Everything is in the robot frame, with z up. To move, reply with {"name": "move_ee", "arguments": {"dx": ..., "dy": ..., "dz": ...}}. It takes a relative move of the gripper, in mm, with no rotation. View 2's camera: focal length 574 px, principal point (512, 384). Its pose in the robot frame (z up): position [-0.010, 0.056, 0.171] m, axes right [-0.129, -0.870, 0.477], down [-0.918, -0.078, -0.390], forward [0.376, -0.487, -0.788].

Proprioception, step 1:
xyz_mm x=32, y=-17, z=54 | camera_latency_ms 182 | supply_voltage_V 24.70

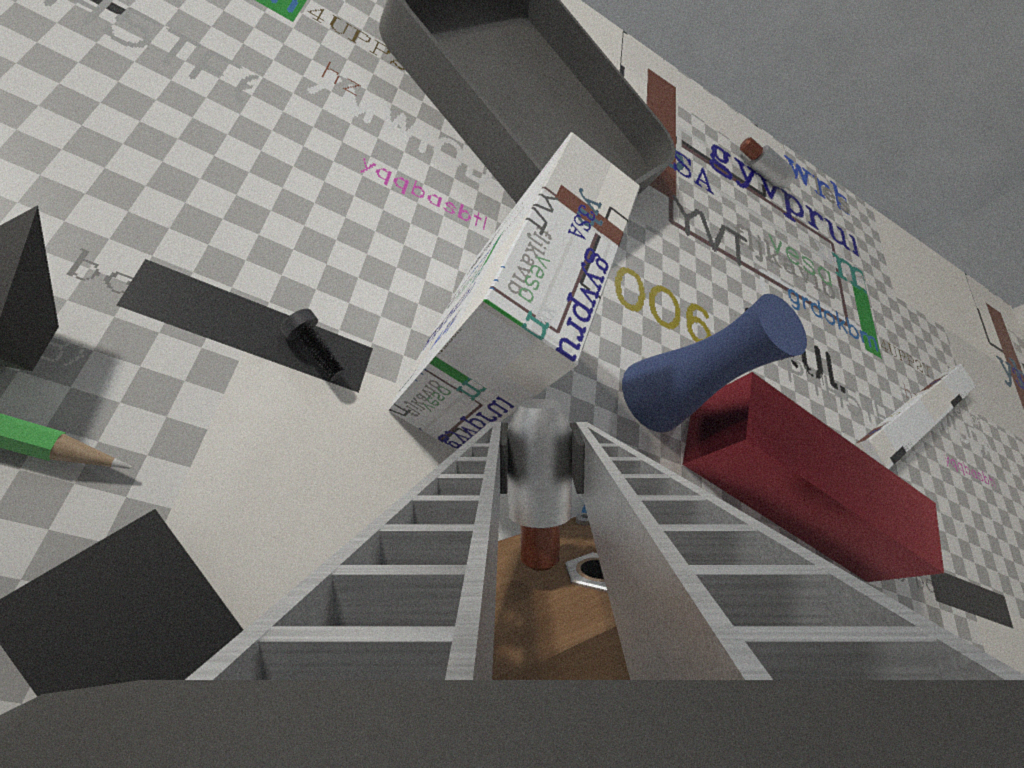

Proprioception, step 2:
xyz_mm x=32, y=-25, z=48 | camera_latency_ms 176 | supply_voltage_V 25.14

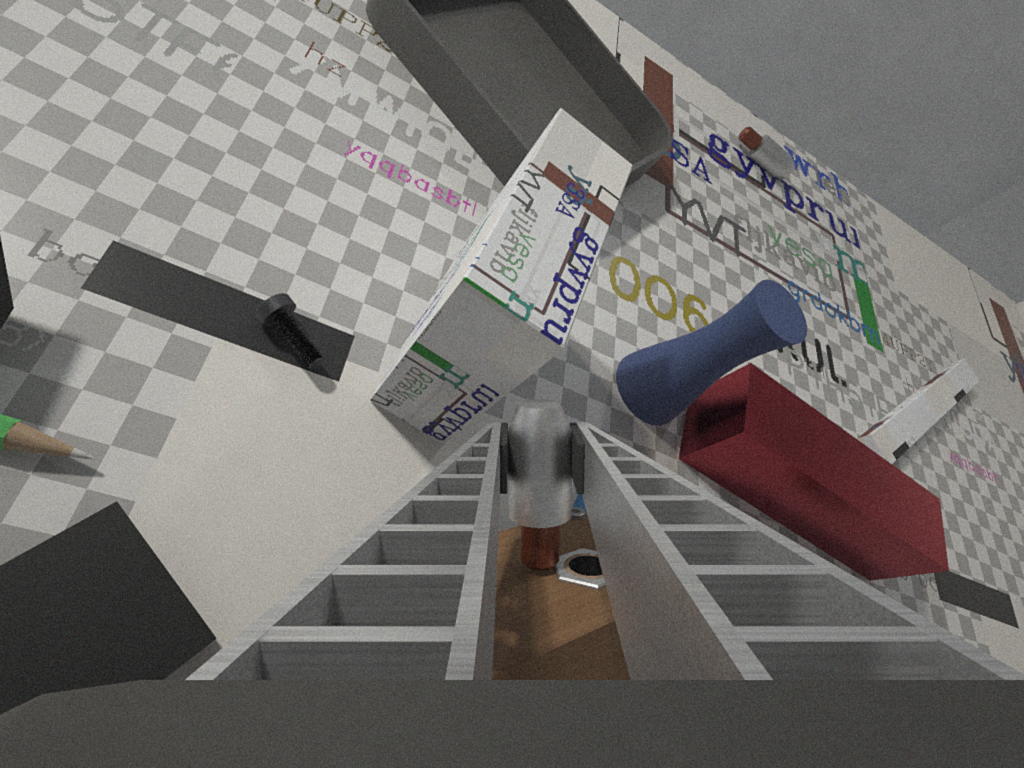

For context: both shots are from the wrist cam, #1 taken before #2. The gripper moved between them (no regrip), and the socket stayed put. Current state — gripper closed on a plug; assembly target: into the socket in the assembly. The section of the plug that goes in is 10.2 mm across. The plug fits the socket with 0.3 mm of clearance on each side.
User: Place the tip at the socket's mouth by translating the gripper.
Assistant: {"name": "move_ee", "arguments": {"dx": -2, "dy": -11, "dz": 7}}
